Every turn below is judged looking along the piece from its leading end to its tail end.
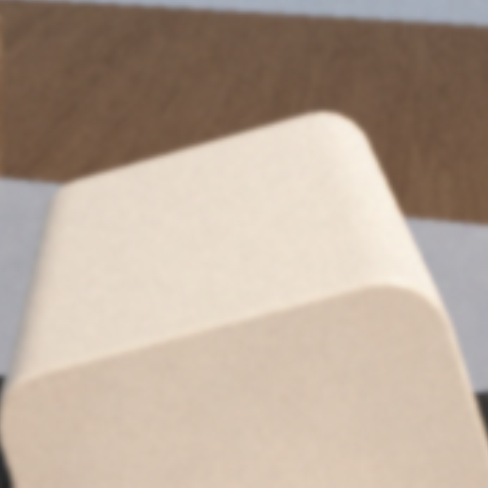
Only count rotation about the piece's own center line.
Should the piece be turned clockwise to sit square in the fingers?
no
